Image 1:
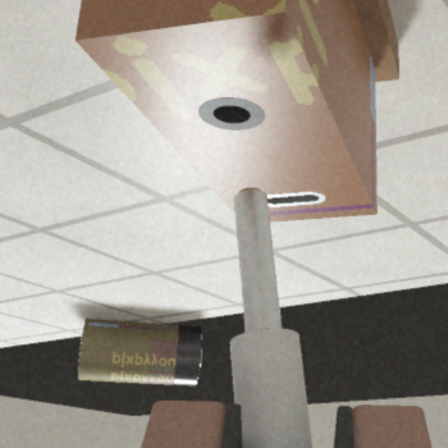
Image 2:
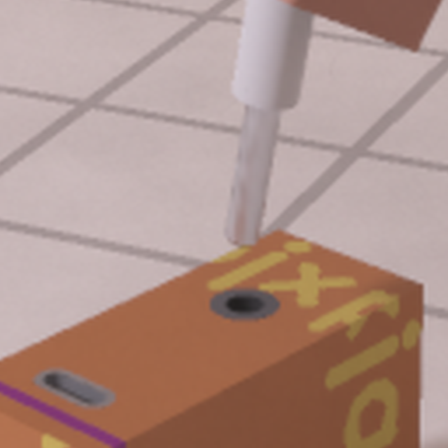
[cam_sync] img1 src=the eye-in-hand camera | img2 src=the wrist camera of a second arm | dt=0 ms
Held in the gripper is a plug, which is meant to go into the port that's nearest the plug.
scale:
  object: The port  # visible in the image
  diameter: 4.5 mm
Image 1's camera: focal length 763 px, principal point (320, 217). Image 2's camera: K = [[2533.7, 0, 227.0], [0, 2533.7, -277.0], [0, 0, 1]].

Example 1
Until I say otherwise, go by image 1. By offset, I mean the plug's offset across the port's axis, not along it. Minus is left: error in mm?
3 mm
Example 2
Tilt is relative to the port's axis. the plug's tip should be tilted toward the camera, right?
yes
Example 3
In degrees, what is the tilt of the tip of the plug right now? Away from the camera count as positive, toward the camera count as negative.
+5°
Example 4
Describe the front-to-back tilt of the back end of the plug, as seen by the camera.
Leaning toward the camera
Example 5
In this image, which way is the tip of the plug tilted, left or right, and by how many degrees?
Left, 8 degrees
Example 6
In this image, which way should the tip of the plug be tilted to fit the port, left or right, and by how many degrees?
Right, 8 degrees
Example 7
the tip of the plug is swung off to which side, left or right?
left
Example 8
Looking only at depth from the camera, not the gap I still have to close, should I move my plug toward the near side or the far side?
Toward the near side.
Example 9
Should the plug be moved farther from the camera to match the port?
No
